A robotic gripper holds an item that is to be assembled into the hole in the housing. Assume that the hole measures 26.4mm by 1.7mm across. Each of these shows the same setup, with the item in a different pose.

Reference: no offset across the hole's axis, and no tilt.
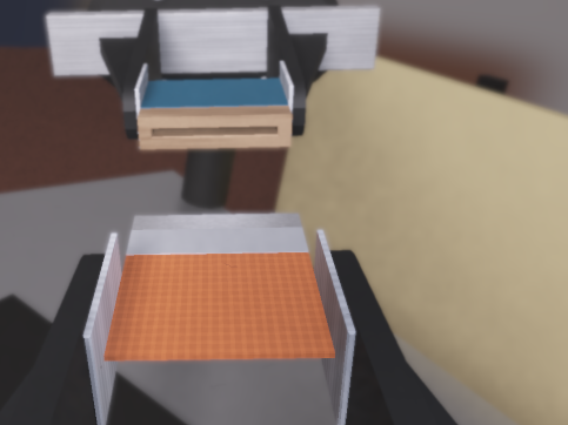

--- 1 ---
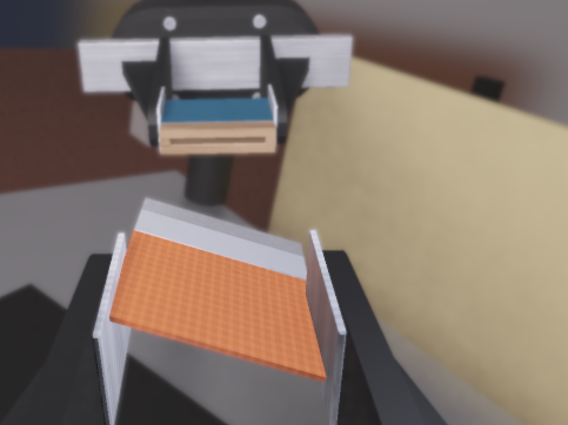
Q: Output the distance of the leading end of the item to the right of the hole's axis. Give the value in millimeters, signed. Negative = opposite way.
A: 0.5

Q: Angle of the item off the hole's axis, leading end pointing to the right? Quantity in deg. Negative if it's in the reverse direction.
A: 3

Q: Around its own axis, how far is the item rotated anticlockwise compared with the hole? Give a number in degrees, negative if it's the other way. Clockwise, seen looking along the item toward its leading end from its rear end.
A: -18

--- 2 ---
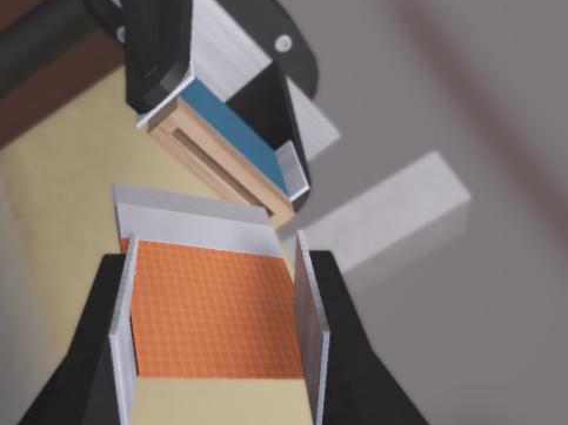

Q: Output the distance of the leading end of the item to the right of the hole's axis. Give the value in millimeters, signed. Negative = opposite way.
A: -5.7

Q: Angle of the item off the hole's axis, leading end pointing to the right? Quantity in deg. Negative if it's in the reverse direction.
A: -8

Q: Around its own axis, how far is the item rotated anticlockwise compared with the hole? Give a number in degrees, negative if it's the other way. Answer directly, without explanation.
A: 23

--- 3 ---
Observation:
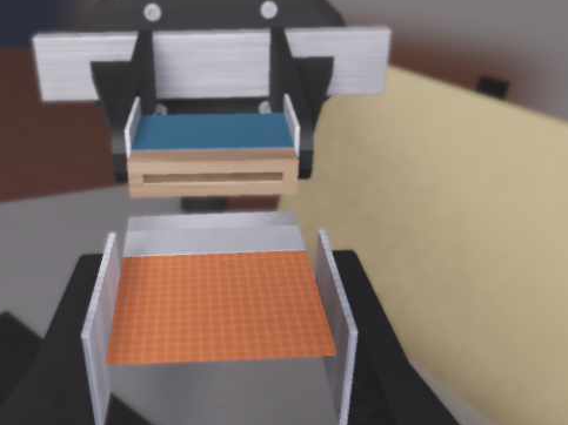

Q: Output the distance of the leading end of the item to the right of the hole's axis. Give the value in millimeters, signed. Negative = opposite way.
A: -0.3

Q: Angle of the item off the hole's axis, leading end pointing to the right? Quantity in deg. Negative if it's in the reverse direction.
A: -2

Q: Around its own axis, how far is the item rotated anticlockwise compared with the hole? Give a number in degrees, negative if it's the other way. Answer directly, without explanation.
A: 0

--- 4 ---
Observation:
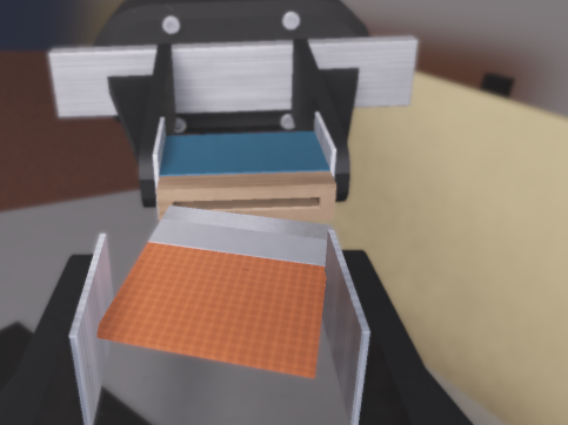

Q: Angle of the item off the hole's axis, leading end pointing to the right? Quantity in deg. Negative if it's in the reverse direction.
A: 14

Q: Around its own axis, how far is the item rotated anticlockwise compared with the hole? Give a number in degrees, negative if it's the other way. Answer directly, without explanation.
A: -1

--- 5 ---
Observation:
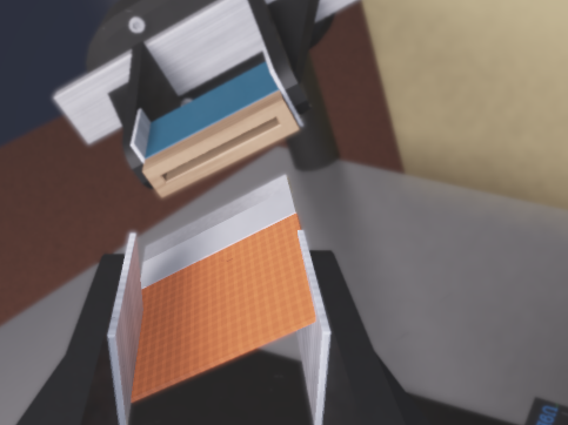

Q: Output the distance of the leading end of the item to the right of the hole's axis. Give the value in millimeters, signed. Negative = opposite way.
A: -1.6

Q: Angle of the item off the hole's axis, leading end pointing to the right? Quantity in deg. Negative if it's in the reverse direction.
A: 1

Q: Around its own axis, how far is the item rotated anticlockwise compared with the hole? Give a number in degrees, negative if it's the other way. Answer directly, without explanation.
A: 2

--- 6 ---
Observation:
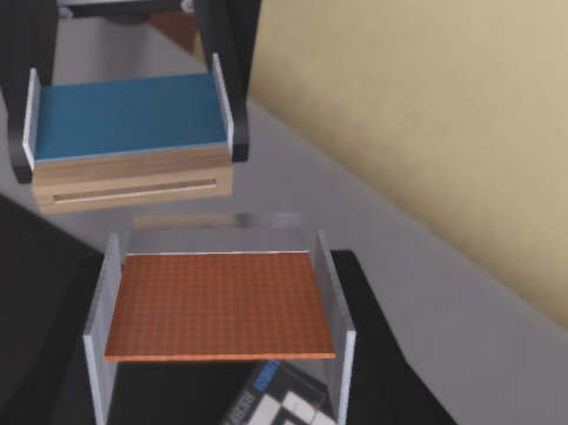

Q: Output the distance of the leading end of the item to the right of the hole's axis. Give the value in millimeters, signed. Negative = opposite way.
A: 12.3

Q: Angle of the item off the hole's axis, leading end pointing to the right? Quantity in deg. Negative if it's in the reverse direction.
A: 7

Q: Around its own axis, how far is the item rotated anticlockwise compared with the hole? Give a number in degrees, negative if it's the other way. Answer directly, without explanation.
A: 0

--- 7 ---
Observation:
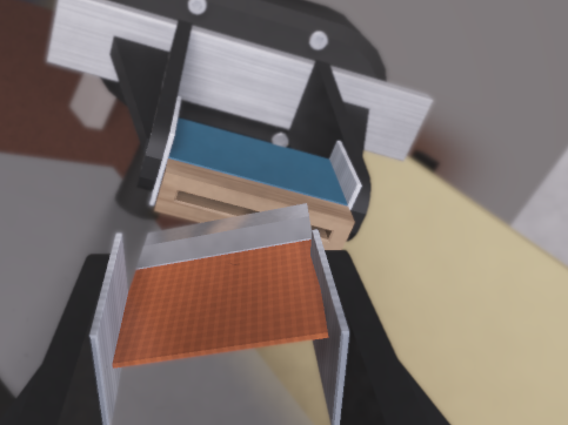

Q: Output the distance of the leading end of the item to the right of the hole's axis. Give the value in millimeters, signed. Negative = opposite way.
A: -4.6

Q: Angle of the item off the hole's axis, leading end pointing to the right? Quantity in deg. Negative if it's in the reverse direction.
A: 4

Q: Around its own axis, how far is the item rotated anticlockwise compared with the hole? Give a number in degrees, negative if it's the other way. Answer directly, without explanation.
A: 31
